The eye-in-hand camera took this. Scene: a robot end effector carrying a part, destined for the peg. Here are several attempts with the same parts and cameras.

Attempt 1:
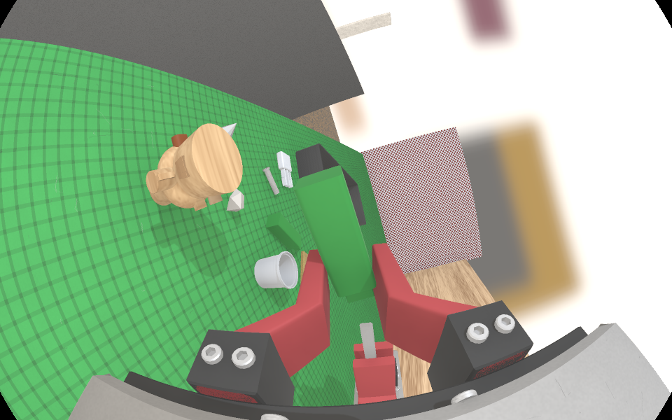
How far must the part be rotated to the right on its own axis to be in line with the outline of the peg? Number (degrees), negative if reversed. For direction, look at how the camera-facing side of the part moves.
-6
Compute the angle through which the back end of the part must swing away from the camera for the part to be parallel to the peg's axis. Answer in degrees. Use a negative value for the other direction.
0
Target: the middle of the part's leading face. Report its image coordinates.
[360, 294]

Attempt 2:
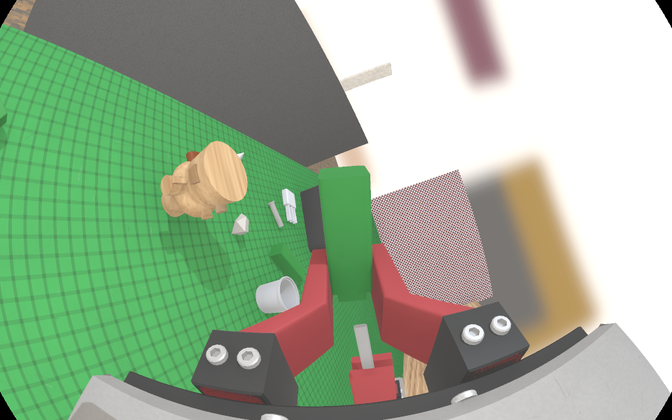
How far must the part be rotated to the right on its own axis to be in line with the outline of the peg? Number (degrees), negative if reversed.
-5
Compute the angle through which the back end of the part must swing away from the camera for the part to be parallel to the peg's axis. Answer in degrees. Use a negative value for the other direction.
13
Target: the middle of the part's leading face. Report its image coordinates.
[351, 295]

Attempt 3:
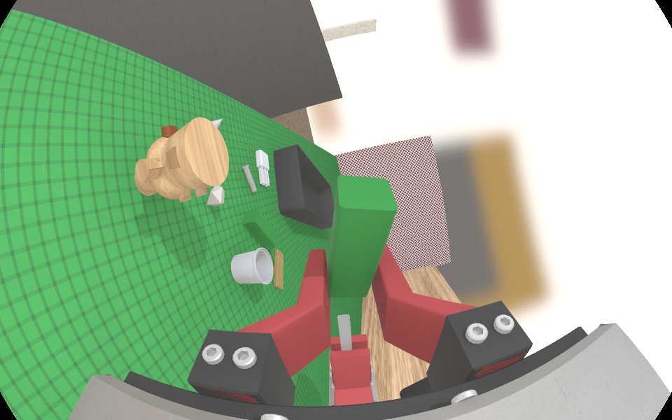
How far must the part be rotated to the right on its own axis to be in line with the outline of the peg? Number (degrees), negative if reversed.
0
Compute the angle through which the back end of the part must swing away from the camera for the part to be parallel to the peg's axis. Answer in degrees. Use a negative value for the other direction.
18
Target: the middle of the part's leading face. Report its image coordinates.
[344, 290]

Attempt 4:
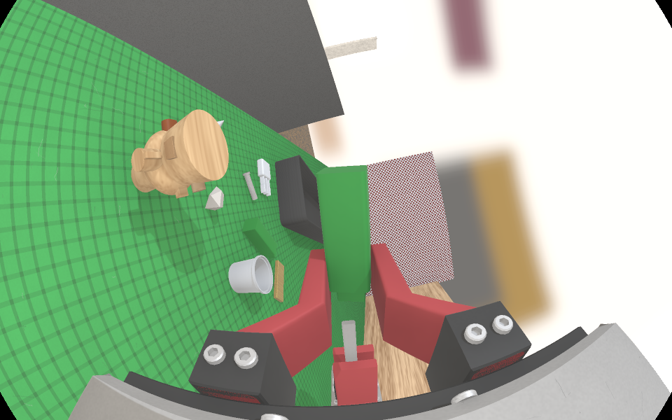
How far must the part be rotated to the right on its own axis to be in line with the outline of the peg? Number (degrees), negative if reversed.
10
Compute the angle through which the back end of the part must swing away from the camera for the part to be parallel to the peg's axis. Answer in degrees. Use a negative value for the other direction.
0
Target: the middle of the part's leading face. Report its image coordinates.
[352, 296]

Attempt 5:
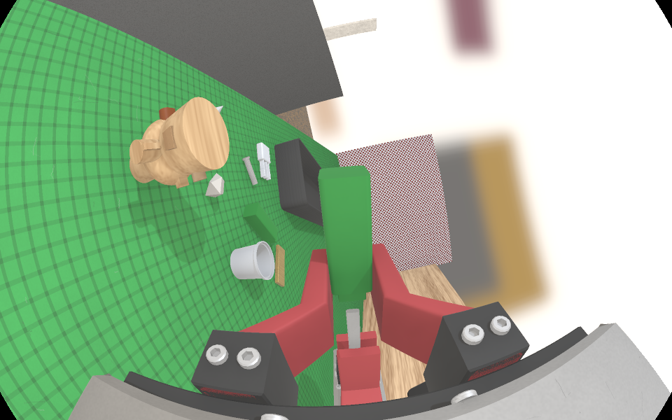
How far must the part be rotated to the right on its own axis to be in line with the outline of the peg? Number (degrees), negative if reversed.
0
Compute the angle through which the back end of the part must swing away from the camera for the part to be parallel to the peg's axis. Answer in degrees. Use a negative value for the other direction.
0
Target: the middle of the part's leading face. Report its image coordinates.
[351, 295]
